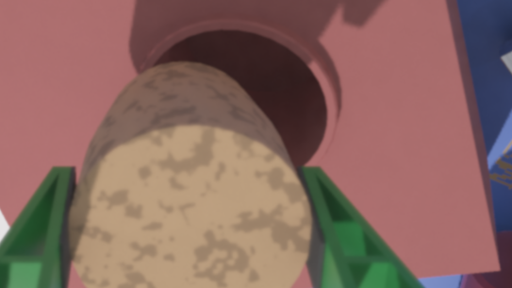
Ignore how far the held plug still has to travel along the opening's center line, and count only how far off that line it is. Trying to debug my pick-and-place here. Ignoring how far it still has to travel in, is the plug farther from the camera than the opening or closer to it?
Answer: Farther

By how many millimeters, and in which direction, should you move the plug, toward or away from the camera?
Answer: 4 mm toward the camera

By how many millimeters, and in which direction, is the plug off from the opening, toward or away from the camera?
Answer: 4 mm away from the camera

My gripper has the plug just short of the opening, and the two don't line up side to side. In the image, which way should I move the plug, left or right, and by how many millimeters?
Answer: Right, 8 mm

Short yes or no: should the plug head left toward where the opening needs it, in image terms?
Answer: No

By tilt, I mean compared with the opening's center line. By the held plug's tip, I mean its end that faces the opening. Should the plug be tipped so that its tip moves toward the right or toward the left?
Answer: Its tip should move toward the right.

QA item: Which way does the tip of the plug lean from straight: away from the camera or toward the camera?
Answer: The tip leans 12.4° away from the camera.

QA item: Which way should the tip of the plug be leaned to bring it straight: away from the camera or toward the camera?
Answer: The tip should be leaned 12.4° toward the camera.
